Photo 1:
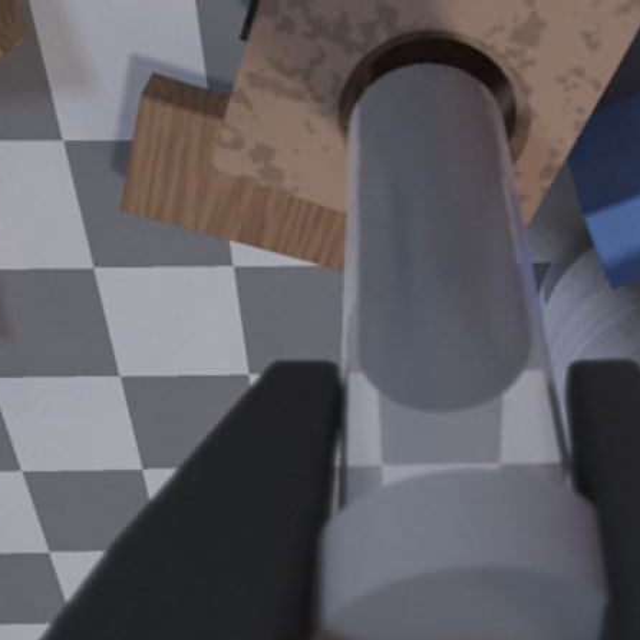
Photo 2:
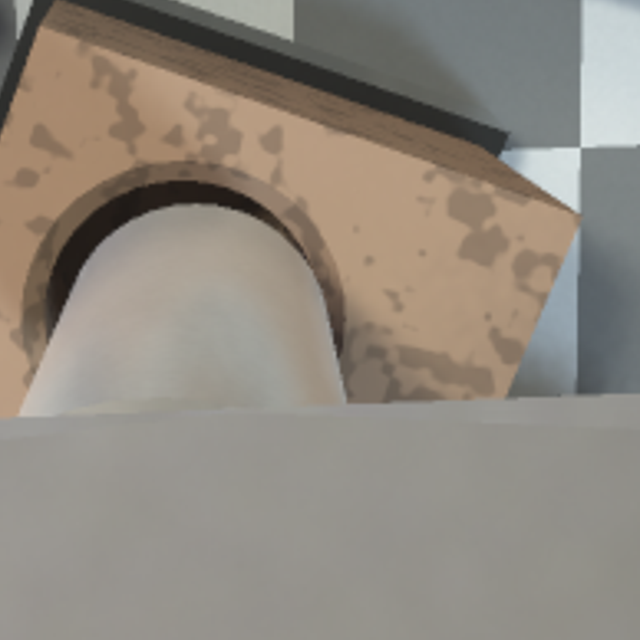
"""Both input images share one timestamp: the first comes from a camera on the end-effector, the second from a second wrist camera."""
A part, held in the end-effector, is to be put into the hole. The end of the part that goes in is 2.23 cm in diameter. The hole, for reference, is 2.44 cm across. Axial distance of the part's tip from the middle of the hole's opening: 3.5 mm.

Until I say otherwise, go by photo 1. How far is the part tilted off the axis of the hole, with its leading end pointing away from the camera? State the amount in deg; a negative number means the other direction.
0
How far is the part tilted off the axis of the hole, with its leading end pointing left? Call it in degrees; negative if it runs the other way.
3
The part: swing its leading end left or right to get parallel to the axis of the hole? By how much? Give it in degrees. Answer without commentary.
Right, 3°
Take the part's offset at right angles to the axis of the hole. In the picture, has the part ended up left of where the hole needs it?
Yes
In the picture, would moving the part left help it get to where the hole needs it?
No
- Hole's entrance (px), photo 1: (434, 121)
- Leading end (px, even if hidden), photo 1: (426, 132)
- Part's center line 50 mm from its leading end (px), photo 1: (446, 366)
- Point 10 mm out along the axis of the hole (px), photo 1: (433, 156)
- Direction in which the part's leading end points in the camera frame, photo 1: [-0.06, -0.66, 0.75]
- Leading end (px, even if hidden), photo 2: (195, 329)
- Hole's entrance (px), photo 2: (181, 319)
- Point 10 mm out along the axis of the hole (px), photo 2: (185, 344)
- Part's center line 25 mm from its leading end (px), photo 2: (188, 400)
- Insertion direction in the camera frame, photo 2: [0.11, -0.17, 0.98]
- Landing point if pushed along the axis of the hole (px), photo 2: (194, 320)
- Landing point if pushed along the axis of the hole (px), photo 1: (426, 120)
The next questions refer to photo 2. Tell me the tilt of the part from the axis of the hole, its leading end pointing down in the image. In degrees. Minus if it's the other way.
0
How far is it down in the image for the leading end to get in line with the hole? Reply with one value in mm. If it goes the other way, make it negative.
-0.1
